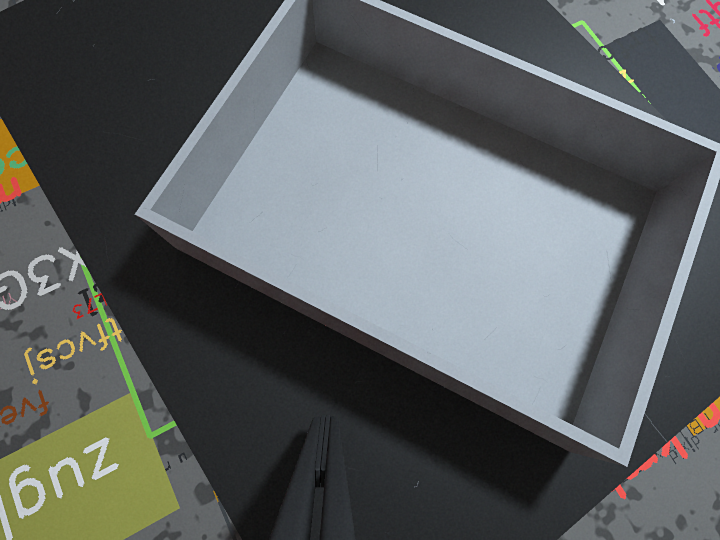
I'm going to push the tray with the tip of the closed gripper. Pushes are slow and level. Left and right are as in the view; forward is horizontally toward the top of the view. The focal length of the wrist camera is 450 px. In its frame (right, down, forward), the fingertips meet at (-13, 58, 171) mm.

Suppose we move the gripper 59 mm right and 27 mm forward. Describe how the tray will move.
It slides, and turns counterclockwise by about 10° (seen from above).

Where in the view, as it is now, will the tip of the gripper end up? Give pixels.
(476, 351)

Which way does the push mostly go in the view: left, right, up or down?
right

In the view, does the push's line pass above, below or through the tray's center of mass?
Below it

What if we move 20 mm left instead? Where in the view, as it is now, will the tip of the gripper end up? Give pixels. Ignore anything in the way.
(272, 422)

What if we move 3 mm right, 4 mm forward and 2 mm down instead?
(333, 411)

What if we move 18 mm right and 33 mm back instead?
(374, 519)
